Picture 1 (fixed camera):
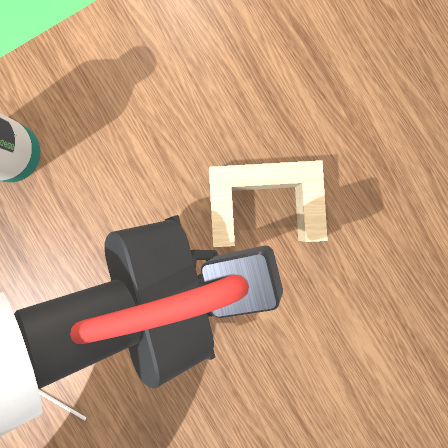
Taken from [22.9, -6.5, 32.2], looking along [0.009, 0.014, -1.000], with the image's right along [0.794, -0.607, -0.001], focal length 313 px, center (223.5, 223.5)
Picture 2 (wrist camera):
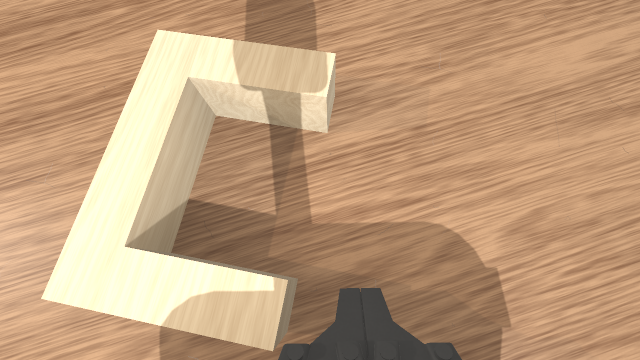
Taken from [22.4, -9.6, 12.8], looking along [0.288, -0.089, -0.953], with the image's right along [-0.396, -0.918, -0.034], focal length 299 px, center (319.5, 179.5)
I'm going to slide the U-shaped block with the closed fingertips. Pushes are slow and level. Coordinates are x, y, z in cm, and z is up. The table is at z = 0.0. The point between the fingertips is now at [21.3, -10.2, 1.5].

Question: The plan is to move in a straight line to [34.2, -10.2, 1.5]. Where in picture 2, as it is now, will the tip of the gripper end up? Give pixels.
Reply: [241, 30]

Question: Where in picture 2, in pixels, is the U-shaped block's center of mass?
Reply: [200, 171]

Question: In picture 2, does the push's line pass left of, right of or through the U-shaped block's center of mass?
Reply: Right of it

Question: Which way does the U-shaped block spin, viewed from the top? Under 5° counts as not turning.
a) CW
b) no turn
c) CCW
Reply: c

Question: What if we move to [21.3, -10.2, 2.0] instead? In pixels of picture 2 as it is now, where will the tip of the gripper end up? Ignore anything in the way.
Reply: [360, 298]

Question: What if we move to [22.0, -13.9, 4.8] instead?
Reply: [486, 220]

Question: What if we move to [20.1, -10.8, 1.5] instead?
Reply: [389, 323]

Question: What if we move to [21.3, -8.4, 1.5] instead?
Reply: [311, 319]
